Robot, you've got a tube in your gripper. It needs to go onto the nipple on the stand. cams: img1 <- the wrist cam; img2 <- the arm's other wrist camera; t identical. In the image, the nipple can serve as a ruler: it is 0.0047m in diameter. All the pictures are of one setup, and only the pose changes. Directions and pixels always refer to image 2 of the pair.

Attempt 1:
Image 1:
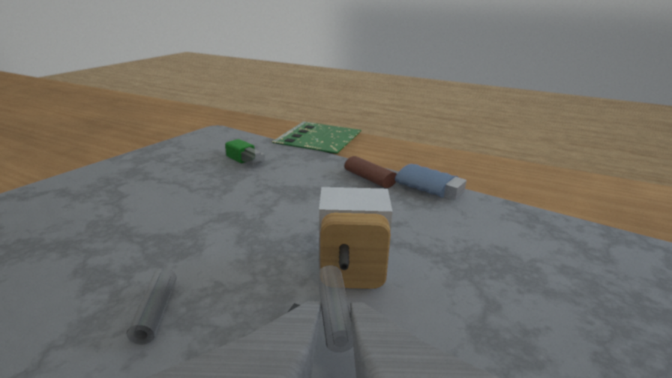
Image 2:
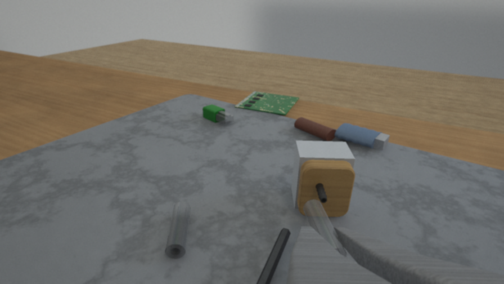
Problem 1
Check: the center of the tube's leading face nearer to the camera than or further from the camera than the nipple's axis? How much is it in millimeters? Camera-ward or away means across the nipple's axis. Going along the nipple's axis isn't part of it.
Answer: Further, 2 mm
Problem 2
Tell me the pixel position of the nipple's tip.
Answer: (323, 200)
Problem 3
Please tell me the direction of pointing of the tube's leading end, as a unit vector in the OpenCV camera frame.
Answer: [-0.13, -0.45, 0.89]

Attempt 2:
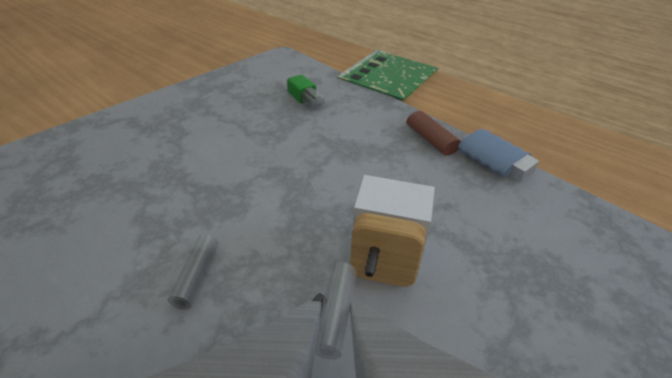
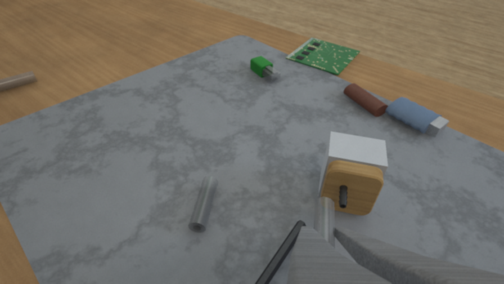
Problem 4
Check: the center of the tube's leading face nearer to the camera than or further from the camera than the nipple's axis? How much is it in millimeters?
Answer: Nearer, 4 mm
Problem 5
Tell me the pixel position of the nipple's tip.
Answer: (342, 206)
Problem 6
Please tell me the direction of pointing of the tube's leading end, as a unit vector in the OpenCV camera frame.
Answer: [0.18, -0.65, 0.74]

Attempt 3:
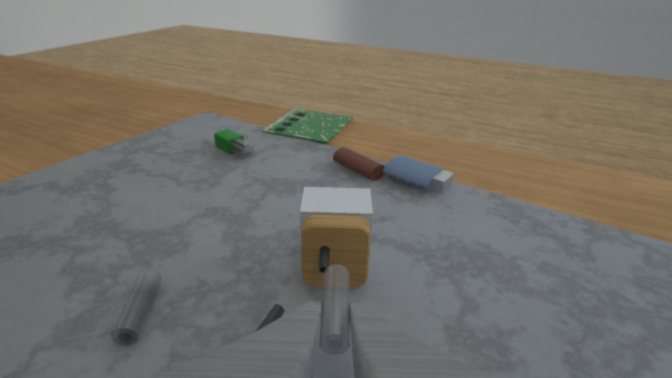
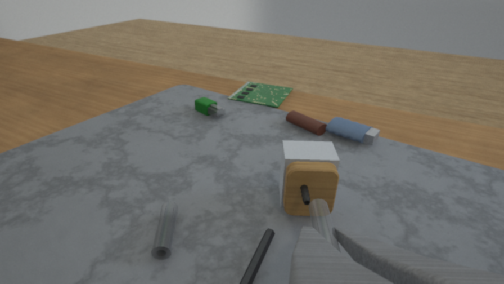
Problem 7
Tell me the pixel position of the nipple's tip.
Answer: (307, 202)
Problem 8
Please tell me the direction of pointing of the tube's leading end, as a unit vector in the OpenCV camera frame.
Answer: [0.02, -0.50, 0.87]

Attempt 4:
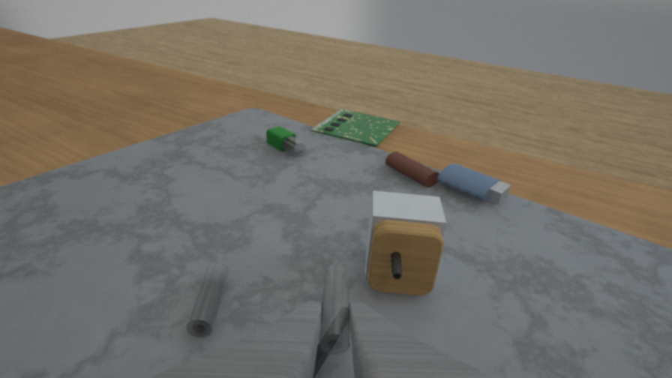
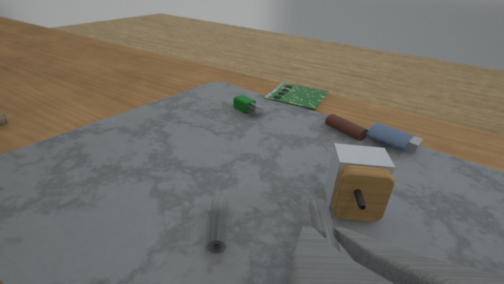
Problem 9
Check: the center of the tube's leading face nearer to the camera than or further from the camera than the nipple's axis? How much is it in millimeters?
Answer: Nearer, 10 mm
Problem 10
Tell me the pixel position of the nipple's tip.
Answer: (362, 207)
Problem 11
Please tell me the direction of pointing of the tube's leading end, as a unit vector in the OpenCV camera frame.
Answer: [0.02, -0.50, 0.87]

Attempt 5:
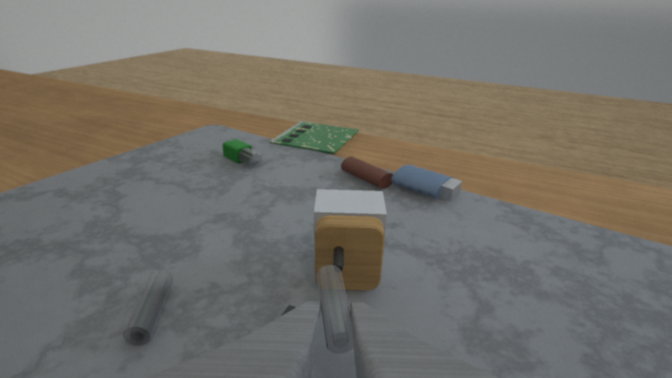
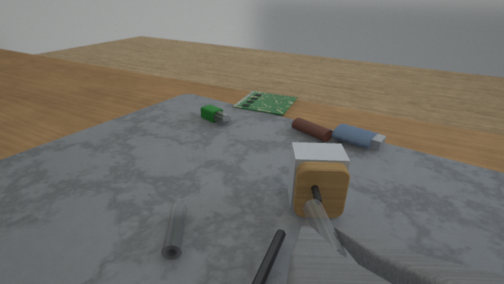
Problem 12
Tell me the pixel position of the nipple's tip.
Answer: (318, 202)
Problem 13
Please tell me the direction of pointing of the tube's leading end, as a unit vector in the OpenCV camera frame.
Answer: [-0.13, -0.47, 0.87]
